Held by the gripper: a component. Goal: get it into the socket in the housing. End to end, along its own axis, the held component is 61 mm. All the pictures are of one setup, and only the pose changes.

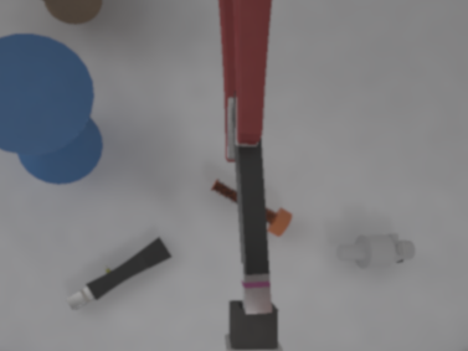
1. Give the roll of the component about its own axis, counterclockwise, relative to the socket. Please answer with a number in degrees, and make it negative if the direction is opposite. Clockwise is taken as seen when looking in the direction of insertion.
0

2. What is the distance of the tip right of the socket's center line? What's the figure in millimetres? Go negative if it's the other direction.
2
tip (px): x=257, y=310
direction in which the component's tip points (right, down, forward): [0.06, 1.00, 0.02]

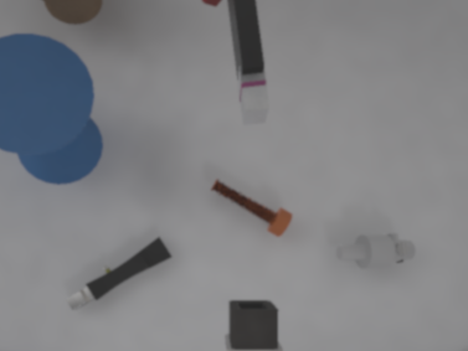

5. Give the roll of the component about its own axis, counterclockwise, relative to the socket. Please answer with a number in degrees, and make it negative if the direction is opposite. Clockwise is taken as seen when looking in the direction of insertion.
-1

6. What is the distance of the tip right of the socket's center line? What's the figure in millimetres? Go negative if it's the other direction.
1
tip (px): x=255, y=117
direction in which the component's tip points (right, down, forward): [0.11, 0.99, -0.09]

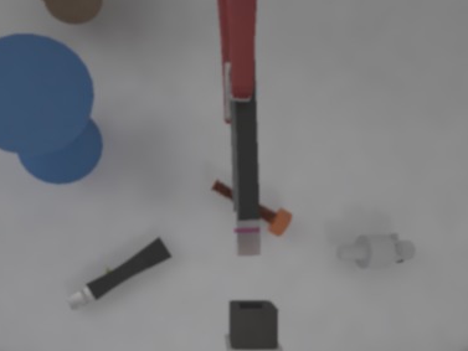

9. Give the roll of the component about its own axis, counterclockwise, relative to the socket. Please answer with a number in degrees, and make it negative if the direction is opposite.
2

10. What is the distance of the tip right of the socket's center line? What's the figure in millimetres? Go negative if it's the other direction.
-2
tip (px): x=247, y=254
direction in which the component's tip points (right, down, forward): [0.04, 1.00, 0.07]

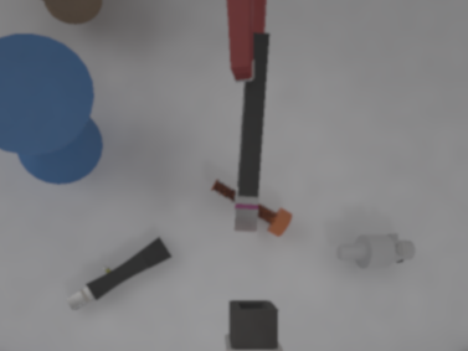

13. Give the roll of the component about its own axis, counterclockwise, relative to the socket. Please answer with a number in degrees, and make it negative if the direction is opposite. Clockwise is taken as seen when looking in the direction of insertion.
-1

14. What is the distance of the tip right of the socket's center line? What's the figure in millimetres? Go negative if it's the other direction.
-3
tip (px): x=244, y=231
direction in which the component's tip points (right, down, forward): [-0.06, 1.00, 0.05]

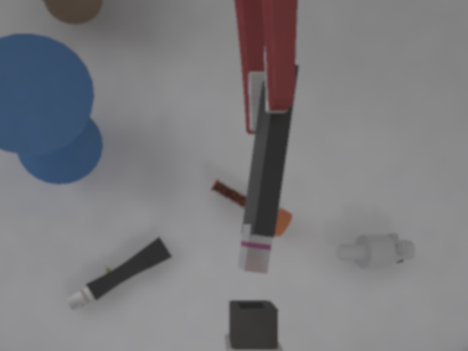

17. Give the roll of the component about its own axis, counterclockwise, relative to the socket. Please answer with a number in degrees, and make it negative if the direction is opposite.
8

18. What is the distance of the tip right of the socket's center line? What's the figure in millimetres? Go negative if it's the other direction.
0
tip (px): x=251, y=270
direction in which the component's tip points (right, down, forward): [-0.13, 0.99, 0.05]

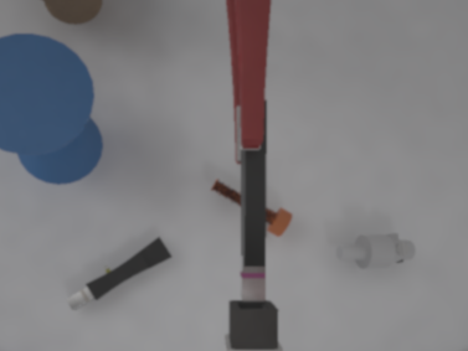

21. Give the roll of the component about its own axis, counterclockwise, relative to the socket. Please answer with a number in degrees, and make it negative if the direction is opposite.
0

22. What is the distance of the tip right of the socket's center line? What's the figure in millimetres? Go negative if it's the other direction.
0
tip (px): x=252, y=298
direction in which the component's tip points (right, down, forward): [0.00, 1.00, 0.05]

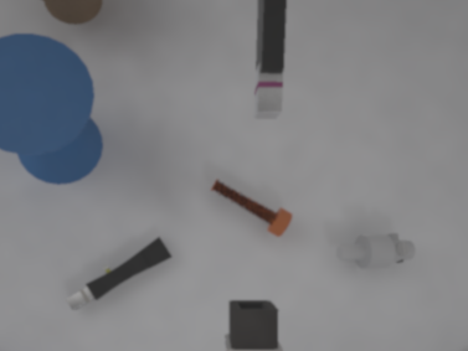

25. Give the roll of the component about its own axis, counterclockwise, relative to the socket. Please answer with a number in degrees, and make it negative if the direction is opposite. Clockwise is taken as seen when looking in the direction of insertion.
0

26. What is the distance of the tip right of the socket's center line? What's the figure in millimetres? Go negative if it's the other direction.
4
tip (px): x=267, y=116
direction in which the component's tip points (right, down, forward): [-0.01, 0.99, 0.17]

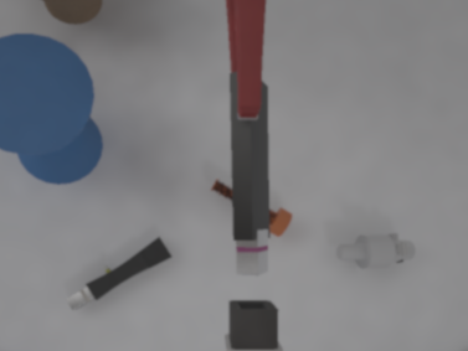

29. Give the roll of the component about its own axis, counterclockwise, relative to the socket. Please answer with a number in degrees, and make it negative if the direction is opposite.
-27

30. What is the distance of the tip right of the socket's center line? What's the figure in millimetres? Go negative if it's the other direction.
0
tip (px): x=252, y=273
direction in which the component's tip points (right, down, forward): [0.03, 1.00, 0.09]
